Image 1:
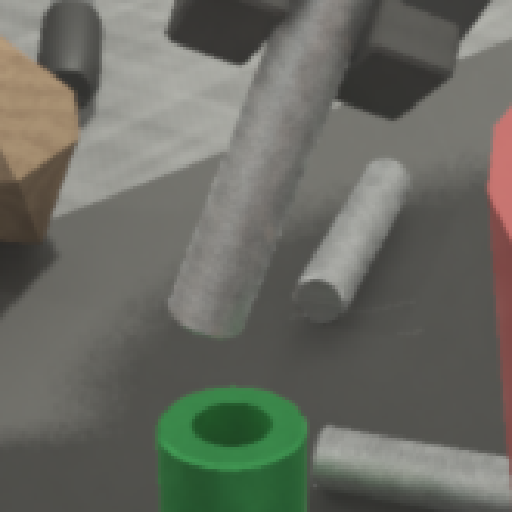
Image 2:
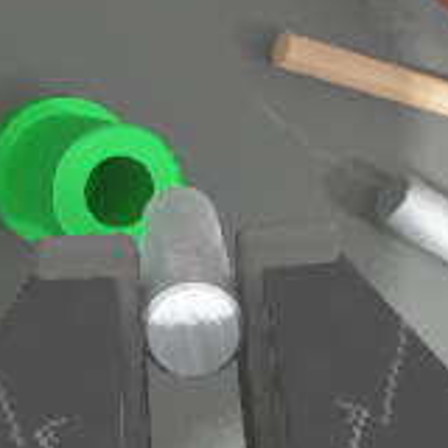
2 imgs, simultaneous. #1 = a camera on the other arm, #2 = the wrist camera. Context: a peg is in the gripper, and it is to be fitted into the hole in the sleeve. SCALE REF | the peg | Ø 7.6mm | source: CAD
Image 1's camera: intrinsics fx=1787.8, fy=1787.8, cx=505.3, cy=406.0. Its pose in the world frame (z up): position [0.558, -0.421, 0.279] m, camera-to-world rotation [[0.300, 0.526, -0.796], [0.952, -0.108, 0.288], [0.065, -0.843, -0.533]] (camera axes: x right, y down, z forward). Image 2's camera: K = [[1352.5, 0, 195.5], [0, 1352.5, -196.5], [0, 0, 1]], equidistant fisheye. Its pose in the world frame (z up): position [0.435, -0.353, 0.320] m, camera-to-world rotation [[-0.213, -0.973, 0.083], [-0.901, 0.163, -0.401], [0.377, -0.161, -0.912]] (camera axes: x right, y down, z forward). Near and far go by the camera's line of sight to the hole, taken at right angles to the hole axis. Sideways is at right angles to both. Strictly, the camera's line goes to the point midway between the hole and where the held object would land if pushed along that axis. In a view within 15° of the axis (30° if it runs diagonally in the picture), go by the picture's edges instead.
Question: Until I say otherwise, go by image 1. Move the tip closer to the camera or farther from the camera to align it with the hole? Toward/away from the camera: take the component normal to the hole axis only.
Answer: closer
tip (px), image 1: x=203, y=320
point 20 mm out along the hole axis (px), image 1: x=228, y=246
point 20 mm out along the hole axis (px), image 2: x=188, y=213
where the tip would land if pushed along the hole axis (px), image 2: x=143, y=208
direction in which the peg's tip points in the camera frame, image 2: [-0.04, 0.10, 0.99]
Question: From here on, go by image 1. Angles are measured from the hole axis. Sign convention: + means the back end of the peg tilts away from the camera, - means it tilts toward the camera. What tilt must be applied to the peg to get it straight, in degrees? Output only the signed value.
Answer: -3
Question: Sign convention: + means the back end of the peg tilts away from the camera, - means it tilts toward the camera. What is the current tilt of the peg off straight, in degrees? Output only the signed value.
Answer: +3
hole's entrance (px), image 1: x=232, y=424
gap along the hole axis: 10.8 mm
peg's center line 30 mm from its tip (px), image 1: x=311, y=43
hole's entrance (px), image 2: x=119, y=191
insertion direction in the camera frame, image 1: [-0.07, 0.84, 0.53]
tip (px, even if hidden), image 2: x=179, y=221
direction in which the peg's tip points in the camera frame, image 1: [-0.40, 0.82, 0.40]
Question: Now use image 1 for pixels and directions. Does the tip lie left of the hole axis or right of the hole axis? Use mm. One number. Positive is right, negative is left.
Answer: -2.6
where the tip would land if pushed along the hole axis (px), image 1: x=206, y=413
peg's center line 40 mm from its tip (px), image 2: x=192, y=331
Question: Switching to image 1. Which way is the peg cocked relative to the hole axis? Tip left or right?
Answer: left
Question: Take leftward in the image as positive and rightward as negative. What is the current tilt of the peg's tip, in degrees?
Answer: 20°
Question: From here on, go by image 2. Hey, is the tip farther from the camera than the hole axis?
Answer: yes
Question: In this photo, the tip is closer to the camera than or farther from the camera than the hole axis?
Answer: farther
